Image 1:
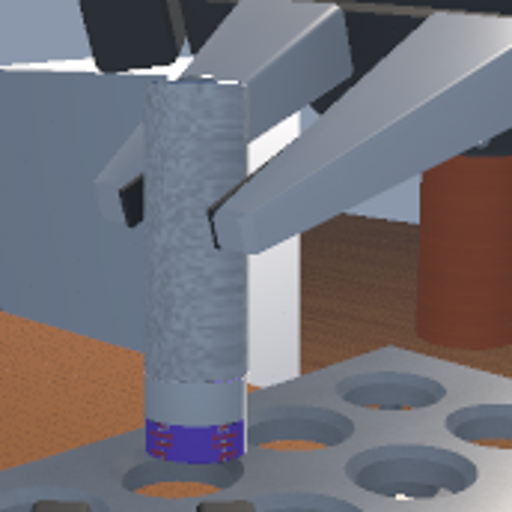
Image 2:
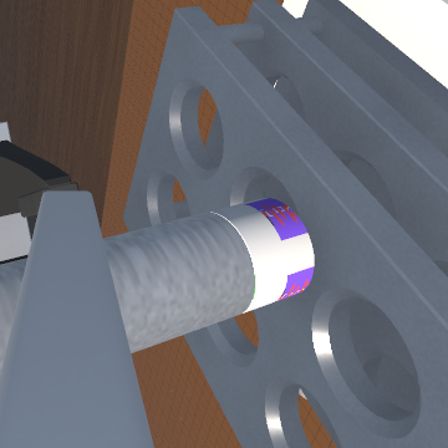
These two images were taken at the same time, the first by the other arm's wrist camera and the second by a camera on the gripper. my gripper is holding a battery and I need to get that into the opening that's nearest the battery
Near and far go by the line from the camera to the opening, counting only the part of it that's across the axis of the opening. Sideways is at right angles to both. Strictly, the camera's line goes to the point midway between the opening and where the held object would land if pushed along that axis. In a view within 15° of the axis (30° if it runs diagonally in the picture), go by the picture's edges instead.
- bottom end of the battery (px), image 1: (196, 451)
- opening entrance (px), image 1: (177, 469)
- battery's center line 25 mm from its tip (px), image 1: (196, 313)
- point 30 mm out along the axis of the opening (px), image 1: (173, 304)
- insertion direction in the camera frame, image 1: [0.03, 0.98, 0.20]
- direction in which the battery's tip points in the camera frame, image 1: [0.00, 1.00, 0.06]
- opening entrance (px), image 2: (264, 226)
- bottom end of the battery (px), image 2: (277, 245)
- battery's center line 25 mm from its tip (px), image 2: (171, 277)
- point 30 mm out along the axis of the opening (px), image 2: (127, 258)
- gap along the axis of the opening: 1.3 mm
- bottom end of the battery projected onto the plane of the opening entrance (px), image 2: (283, 244)
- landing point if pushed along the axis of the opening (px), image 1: (196, 458)

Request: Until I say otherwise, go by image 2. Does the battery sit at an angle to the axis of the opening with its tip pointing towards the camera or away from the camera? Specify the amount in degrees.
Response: 8 deg away

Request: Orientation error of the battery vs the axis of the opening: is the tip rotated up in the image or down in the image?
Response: up

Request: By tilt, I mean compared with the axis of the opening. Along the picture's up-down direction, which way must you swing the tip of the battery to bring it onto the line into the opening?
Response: Downward

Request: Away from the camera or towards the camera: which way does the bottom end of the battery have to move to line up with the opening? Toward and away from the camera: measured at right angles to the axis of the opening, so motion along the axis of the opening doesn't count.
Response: away

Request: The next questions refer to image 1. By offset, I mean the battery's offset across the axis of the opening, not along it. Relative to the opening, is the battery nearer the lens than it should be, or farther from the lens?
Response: Farther
